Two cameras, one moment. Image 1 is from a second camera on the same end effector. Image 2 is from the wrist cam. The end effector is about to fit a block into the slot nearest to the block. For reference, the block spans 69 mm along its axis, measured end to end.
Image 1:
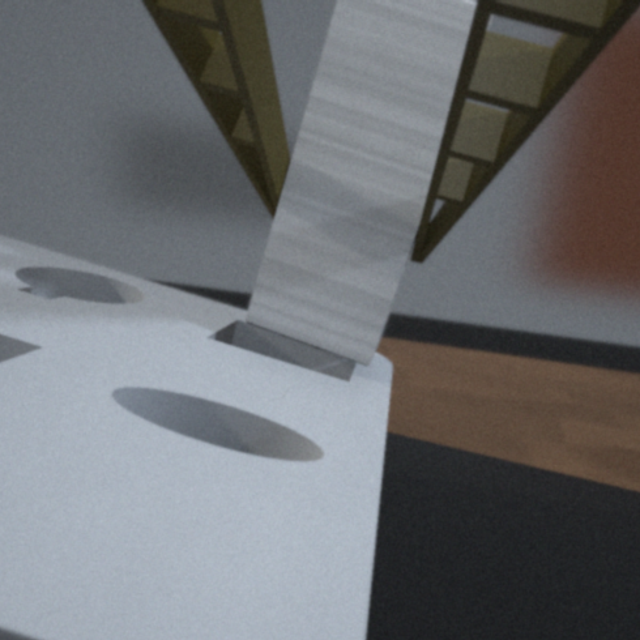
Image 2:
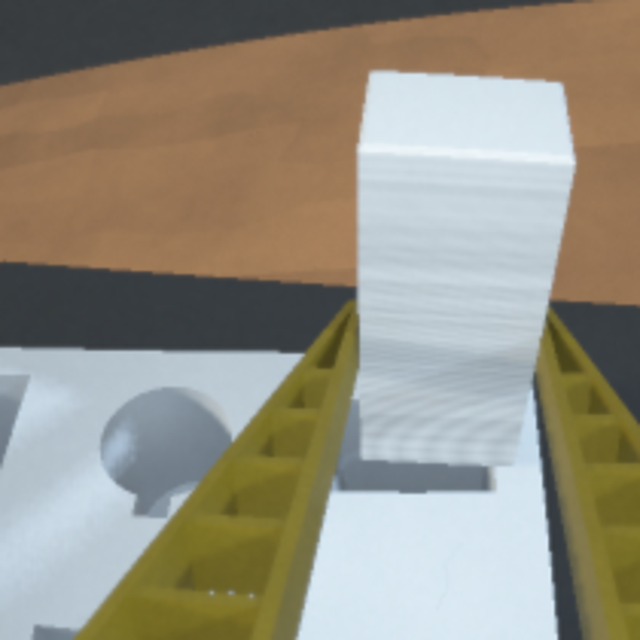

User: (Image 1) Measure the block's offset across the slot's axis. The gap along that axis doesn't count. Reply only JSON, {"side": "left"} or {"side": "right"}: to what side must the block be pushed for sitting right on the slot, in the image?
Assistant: {"side": "left"}
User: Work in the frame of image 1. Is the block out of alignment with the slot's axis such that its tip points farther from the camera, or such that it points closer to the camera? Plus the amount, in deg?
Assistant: 0.2° farther
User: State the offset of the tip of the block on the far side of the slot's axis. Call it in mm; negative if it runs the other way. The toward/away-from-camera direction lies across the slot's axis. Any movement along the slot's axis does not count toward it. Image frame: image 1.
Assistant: +1.6
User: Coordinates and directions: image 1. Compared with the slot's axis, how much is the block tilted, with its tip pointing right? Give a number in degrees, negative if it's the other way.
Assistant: -2.0
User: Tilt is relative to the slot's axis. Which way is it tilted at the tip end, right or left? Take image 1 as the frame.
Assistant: left
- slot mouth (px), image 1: (288, 348)
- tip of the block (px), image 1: (314, 337)
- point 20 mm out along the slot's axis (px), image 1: (312, 259)
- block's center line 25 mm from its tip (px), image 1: (350, 227)
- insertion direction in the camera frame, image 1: [-0.28, 0.93, 0.24]
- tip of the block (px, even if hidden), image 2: (438, 423)
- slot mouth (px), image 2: (413, 444)
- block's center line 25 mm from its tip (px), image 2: (447, 333)
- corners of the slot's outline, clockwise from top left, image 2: (335, 398), (490, 398), (496, 492), (329, 492)
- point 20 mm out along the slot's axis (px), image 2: (413, 376)
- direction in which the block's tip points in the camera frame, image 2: [-0.05, 0.71, 0.70]
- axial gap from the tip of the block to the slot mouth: 3.5 mm
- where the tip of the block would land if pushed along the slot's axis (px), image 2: (438, 434)
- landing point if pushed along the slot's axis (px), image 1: (310, 352)
